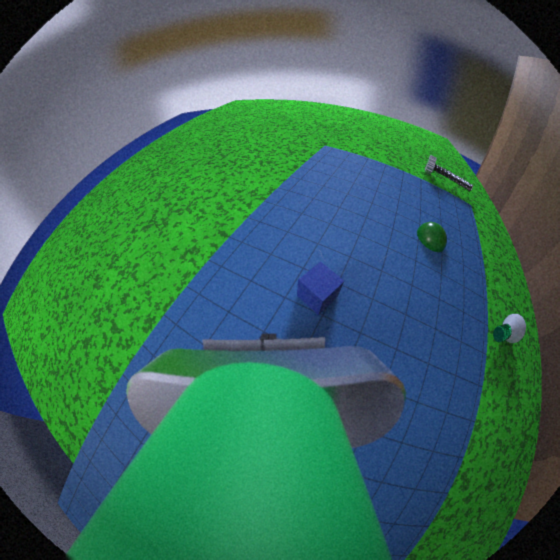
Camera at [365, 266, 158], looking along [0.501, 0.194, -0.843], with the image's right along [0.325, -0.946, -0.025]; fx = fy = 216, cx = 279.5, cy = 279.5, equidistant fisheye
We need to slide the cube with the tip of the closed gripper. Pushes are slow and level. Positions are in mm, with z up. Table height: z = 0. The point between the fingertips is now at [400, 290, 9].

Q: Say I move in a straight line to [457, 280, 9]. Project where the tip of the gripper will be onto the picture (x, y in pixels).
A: [305, 282]

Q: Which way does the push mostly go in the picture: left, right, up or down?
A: up

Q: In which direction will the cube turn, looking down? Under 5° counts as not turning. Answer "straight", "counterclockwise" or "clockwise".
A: clockwise
